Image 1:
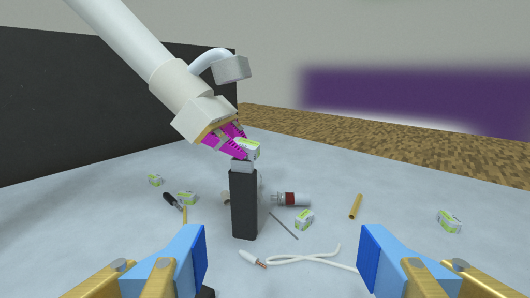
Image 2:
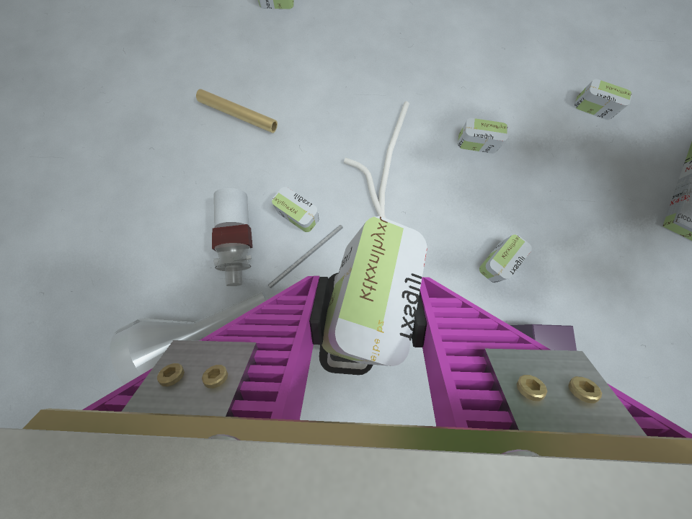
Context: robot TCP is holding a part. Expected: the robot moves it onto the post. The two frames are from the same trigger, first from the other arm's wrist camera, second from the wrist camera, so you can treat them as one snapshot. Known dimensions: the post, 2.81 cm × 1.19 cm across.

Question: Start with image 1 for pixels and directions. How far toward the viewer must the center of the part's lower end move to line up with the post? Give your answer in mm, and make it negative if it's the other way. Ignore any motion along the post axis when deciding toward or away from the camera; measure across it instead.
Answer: -4.3

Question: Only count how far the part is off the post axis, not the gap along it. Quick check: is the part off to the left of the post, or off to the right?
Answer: It's off to the right.

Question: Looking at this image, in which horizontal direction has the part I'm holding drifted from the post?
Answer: To the right.

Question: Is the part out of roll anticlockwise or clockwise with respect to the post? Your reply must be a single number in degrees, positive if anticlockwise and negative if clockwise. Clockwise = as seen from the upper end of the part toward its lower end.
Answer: -12

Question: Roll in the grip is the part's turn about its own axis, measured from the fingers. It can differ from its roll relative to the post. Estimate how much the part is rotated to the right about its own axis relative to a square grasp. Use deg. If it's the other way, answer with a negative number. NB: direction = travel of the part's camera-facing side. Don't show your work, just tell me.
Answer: -14

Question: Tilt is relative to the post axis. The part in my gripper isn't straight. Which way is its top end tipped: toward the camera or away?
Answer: Toward the camera.
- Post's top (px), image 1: (242, 159)
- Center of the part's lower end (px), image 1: (245, 154)
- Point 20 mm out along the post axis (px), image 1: (241, 144)
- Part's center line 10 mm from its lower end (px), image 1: (245, 147)
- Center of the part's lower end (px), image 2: (361, 298)
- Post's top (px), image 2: (350, 319)
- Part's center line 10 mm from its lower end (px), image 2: (374, 291)
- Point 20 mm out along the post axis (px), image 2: (352, 315)
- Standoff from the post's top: 8.4 mm
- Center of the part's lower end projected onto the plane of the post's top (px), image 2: (360, 301)
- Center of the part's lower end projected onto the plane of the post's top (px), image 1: (245, 160)
